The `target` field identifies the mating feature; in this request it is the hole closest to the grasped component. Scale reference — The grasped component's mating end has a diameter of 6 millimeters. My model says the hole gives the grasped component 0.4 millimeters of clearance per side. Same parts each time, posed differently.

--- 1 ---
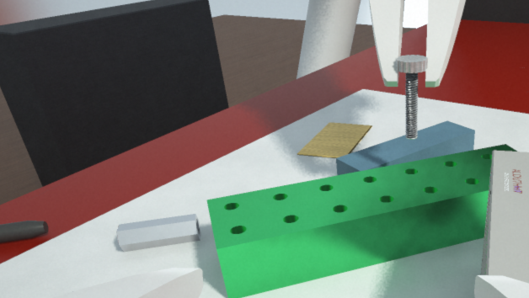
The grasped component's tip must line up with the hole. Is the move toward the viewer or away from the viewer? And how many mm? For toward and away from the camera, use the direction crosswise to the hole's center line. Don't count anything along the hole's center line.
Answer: 0 mm
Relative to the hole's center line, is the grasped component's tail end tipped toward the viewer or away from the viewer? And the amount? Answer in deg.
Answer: 0 degrees
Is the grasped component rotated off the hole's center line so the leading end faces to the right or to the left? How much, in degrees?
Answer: 0 degrees
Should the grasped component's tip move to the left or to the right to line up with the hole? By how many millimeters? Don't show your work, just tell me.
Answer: 0 mm
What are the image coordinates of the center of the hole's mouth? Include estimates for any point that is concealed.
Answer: [411, 171]

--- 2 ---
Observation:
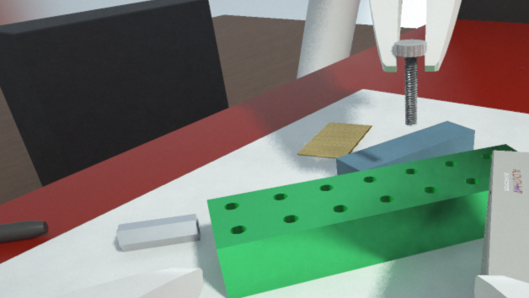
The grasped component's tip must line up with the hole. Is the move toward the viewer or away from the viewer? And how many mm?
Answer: 0 mm
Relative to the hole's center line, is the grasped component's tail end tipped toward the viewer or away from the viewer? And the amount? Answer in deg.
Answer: 0 degrees
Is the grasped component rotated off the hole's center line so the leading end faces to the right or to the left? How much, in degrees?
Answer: right, 1 degree
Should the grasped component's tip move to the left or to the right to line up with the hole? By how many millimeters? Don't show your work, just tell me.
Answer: 0 mm
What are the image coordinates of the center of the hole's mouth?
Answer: [411, 171]

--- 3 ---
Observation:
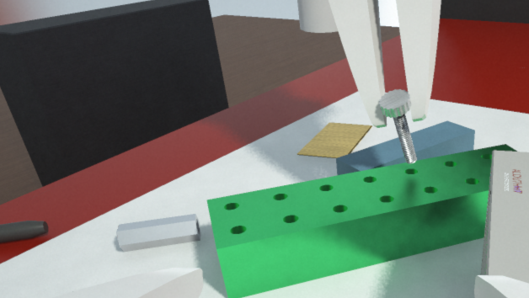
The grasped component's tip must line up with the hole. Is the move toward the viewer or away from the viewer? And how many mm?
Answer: toward, 1 mm
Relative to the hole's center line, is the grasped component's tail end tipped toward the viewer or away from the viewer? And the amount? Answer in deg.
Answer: toward, 18 degrees
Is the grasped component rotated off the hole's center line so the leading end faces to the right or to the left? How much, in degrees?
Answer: right, 12 degrees
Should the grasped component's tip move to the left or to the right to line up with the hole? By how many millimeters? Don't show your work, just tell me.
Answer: 0 mm
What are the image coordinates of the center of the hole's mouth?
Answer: [411, 171]

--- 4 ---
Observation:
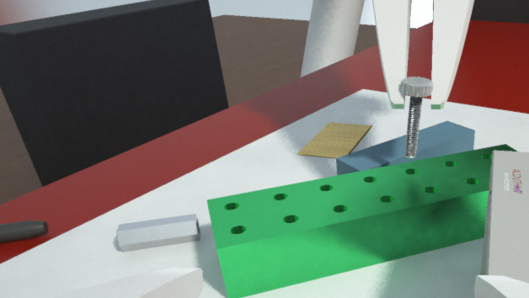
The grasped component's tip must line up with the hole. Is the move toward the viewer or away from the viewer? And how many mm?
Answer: toward, 1 mm
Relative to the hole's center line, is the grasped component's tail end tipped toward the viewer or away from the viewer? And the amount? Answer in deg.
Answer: toward, 3 degrees
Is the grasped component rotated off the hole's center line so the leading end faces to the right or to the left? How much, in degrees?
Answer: left, 5 degrees
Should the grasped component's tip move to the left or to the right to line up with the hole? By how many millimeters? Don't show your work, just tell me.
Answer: right, 1 mm
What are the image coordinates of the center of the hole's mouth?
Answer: [411, 171]

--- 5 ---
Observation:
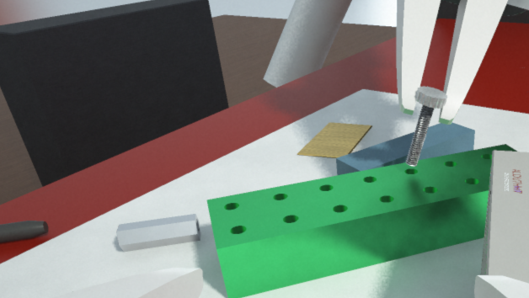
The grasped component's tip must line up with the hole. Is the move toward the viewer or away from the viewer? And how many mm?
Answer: away, 1 mm
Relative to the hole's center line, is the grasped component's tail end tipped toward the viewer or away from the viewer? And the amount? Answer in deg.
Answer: toward, 2 degrees
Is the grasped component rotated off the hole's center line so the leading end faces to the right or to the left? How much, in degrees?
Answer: left, 15 degrees
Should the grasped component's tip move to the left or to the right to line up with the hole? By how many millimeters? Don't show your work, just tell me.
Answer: 0 mm
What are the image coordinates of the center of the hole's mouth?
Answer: [411, 171]

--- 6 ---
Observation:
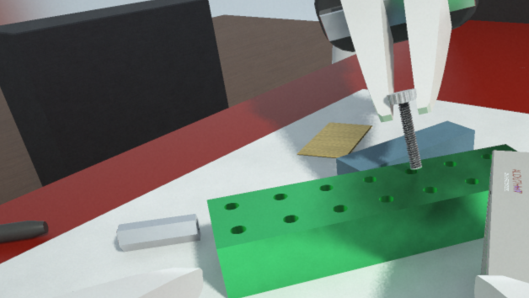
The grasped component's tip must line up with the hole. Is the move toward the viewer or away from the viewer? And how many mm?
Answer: away, 3 mm
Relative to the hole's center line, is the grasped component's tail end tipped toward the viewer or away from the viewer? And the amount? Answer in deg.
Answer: away, 13 degrees
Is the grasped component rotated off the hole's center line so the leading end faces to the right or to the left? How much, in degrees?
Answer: right, 12 degrees
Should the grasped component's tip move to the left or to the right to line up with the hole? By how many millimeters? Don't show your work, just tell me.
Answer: left, 3 mm
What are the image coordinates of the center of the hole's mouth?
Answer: [411, 171]

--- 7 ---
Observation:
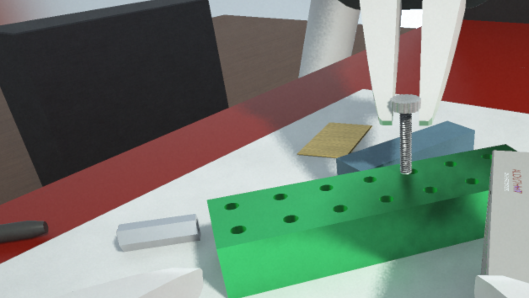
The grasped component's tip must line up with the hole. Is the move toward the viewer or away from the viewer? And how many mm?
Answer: away, 1 mm
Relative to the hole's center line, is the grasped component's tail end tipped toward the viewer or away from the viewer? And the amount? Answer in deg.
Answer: 0 degrees
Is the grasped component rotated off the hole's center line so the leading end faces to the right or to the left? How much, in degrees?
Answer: 0 degrees
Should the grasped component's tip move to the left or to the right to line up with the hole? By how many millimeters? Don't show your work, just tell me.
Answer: right, 3 mm
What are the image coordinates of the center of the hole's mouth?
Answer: [411, 171]

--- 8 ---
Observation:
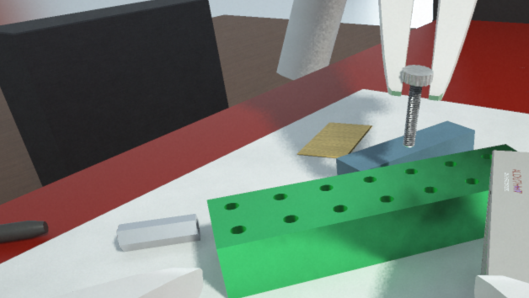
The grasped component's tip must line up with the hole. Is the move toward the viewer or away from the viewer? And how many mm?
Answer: toward, 2 mm
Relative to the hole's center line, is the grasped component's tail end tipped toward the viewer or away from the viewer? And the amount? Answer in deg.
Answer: toward, 5 degrees
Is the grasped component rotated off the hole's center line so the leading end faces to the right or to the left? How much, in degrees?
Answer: left, 6 degrees
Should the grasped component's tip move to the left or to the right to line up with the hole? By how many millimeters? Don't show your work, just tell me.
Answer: right, 1 mm
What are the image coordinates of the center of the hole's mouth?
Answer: [411, 171]
